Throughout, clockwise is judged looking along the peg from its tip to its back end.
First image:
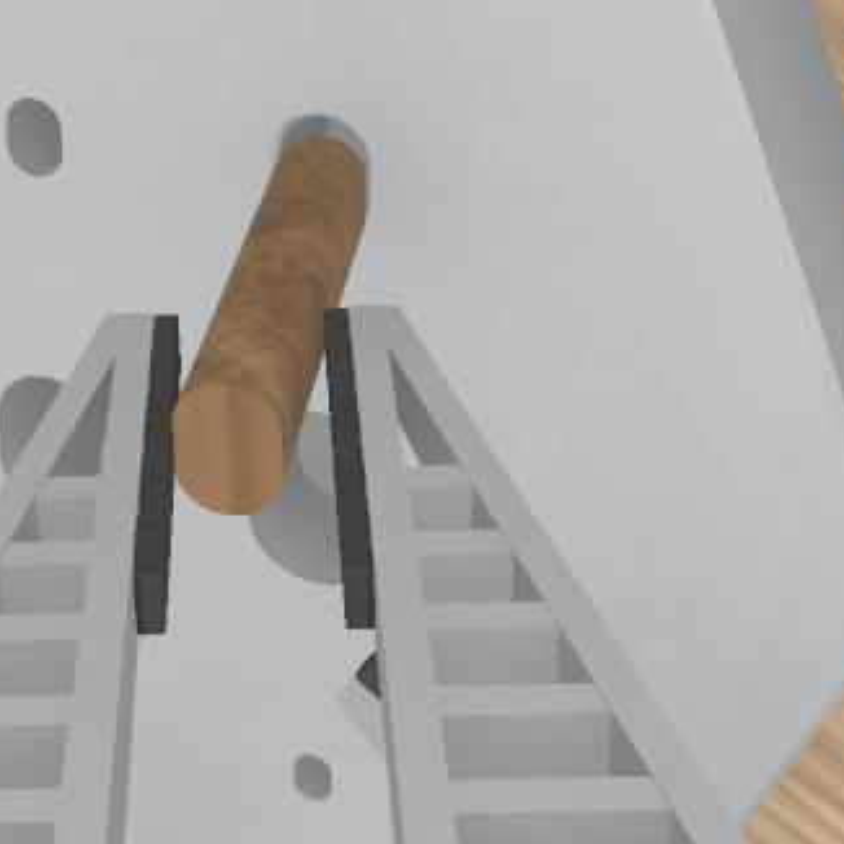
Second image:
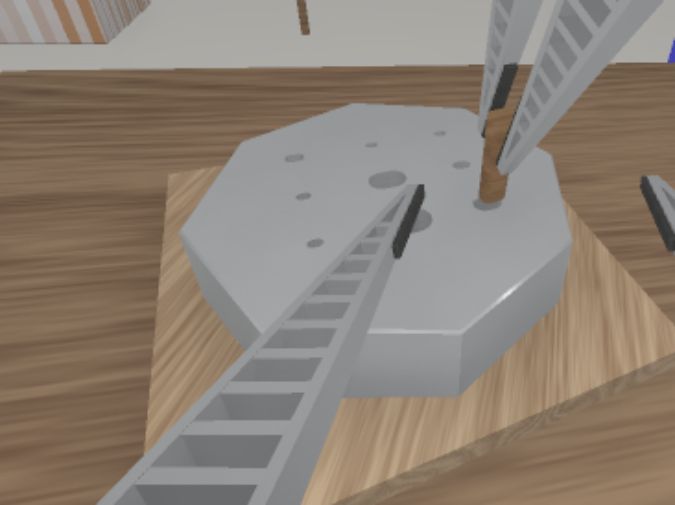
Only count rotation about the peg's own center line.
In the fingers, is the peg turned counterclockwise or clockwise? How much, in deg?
0°

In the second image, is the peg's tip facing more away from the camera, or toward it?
away

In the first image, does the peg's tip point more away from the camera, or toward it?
away
